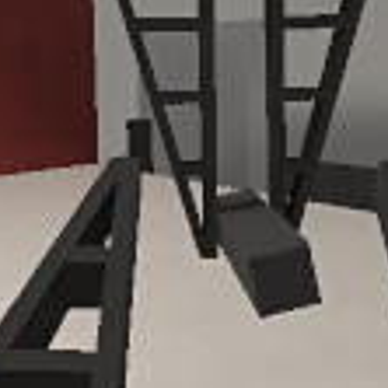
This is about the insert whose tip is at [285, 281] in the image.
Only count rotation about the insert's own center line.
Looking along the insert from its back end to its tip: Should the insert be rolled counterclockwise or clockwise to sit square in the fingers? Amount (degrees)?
12 degrees counterclockwise
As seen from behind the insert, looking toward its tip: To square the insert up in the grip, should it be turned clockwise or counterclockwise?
counterclockwise
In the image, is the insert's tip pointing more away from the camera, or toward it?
toward
